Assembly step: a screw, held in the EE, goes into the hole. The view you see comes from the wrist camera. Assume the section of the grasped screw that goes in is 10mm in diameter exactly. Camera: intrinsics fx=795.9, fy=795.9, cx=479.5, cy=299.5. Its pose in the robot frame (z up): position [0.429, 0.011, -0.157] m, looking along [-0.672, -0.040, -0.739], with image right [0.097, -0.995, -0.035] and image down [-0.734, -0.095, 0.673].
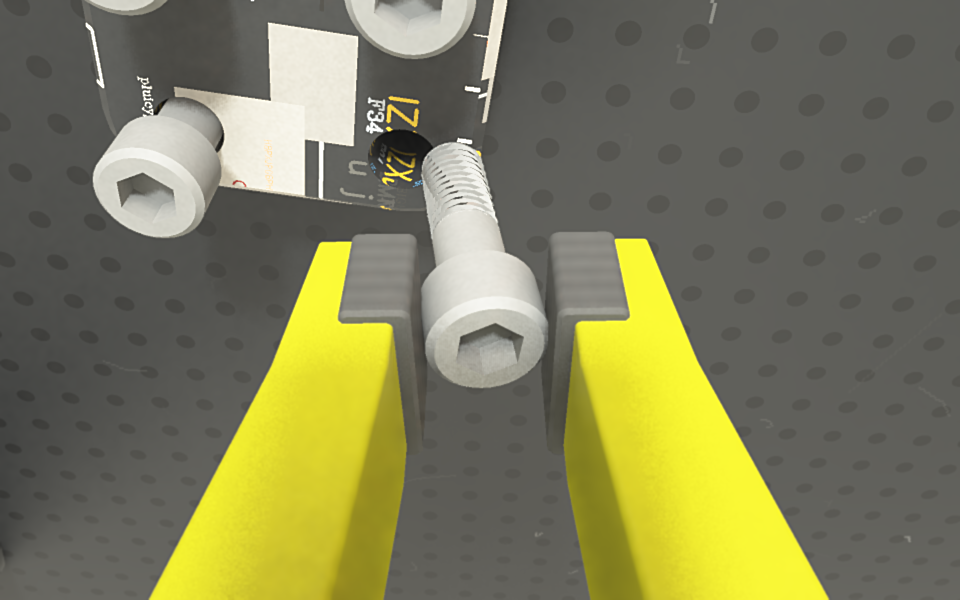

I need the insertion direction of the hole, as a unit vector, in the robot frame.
[0.00, 0.00, -1.00]
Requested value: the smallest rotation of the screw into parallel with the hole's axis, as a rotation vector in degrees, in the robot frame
[-10, -1, 0]
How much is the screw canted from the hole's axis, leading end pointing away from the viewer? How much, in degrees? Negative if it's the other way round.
2.3
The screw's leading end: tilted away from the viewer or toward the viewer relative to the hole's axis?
Away
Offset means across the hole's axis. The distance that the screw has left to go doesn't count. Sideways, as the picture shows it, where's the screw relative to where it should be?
Too far right
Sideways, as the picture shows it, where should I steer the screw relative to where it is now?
Further left
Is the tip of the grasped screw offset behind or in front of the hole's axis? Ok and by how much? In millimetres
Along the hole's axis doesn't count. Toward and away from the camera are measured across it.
In front, 1.8 mm
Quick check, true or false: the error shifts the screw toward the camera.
True
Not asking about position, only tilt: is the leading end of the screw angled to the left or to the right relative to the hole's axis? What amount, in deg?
Left, 9.7 deg
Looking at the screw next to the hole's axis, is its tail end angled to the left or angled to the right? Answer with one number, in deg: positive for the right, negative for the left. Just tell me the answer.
9.7
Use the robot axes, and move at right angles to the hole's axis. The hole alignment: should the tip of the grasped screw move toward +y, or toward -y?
+y
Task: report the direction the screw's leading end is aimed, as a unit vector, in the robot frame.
[-0.03, 0.17, -0.99]
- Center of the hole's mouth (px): [402, 160]
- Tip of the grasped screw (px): [451, 167]
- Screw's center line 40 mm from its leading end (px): [488, 343]
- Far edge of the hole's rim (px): [399, 188]
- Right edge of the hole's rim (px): [437, 165]
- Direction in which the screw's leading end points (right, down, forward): [-0.14, -0.66, 0.74]
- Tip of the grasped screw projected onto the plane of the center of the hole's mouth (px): [452, 159]
